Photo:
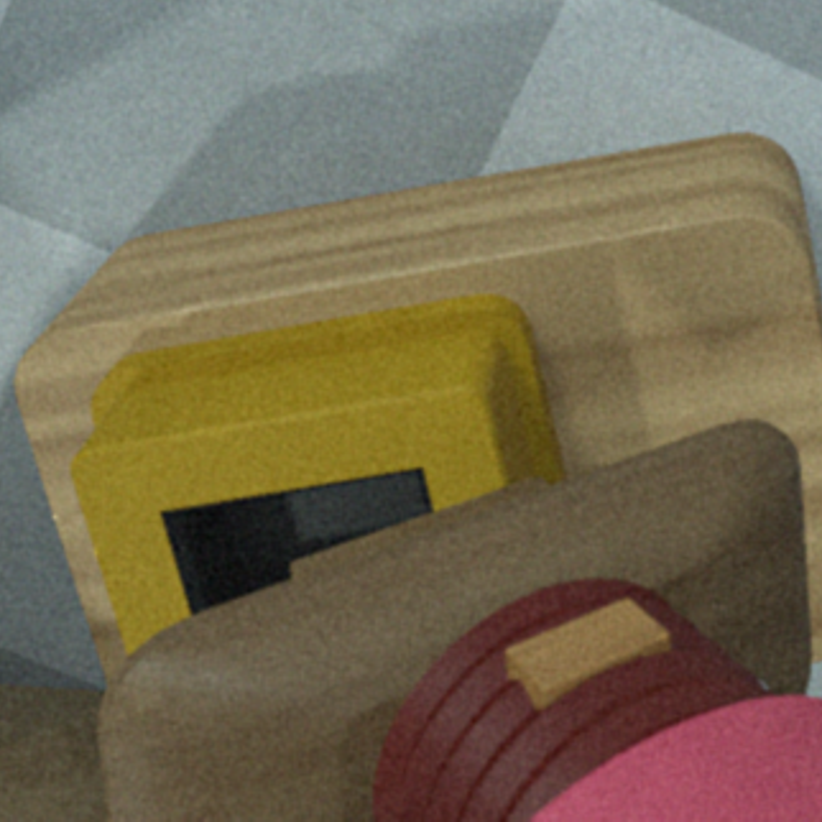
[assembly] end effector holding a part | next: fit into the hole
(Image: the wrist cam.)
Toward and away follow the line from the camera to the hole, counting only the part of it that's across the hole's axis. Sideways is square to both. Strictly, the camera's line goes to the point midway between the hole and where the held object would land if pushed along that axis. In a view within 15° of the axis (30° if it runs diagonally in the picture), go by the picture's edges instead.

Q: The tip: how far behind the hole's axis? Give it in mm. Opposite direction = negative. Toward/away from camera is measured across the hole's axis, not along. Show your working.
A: Tip at [424, 597], hole at [314, 572]
Gap along the axis ≈ 10.4 mm
Pushed straight in, it lands at [448, 515]
Its miss has a component of 94.1 px toward the viewer
Scale that way ≈ 10.47 px/mm
Offset = 94.1 / 10.47 = 9.0 mm
Answer: -9.0
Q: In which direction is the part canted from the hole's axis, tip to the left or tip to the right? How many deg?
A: left, 28 degrees
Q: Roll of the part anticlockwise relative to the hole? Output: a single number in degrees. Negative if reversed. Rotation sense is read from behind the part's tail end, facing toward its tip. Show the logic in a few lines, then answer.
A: Across its tip, its midline runs from [302, 645] to [535, 554]
Matched to the hole, that would run from [305, 663] to [532, 538]
So it's rolled about 9° clockwise
Answer: -9
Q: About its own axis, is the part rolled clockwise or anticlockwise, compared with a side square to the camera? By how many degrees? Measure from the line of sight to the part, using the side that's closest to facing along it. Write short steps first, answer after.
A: Across its tip, its midline runs from [302, 645] to [535, 554]
Square to the camera, that would run from [326, 699] to [515, 502]
So it's rolled about 31° clockwise
Answer: clockwise, 31 degrees
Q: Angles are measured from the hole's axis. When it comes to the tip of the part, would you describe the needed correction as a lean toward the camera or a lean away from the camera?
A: Toward
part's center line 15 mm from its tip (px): [507, 691]
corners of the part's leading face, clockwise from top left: [293, 561], [529, 478], [541, 630], [310, 727]
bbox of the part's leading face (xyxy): [293, 478, 541, 727]
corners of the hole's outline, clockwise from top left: [174, 519], [414, 479], [451, 624], [217, 663]
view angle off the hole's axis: 39 degrees
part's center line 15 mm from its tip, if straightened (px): [380, 746]
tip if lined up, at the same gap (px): [278, 659]
